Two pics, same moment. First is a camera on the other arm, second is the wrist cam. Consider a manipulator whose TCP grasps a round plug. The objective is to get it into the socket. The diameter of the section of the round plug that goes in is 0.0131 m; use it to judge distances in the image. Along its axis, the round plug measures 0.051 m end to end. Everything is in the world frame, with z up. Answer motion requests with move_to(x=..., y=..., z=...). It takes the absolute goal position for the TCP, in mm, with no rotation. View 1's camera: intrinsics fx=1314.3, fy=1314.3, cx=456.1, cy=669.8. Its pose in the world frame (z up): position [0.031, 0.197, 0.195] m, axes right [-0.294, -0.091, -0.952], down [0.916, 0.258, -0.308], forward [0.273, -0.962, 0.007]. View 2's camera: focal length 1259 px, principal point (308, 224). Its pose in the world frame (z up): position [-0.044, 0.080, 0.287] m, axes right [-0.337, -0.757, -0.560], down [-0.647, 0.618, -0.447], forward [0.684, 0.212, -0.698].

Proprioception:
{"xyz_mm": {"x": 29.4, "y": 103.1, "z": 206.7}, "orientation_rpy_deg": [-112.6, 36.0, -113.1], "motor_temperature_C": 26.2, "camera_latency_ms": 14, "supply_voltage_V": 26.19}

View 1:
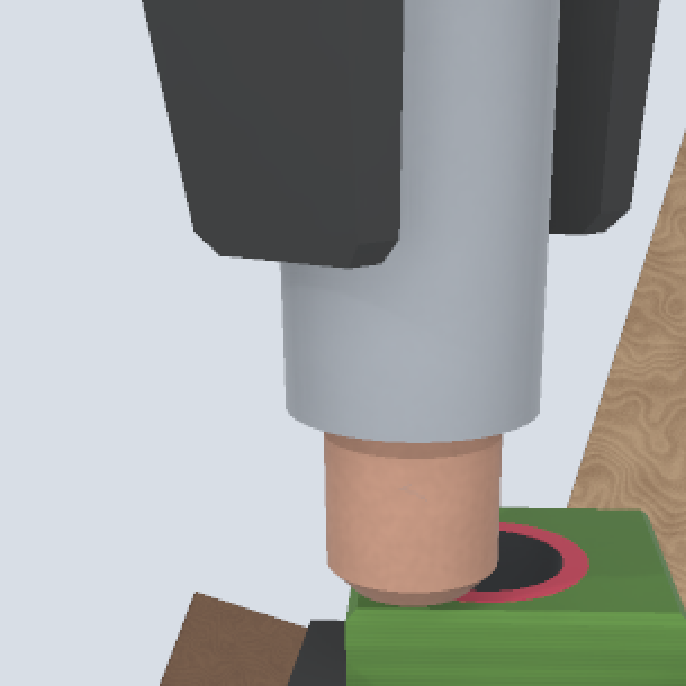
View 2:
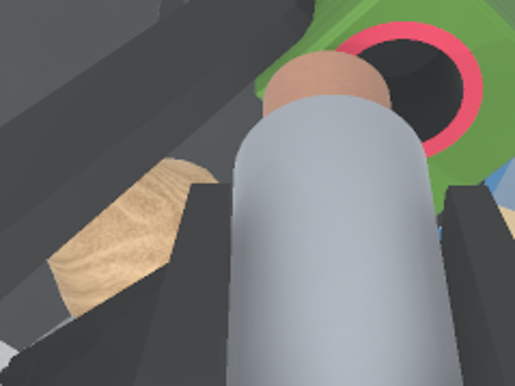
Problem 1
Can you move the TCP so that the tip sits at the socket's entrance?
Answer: move_to(x=27.1, y=97.3, z=202.2)
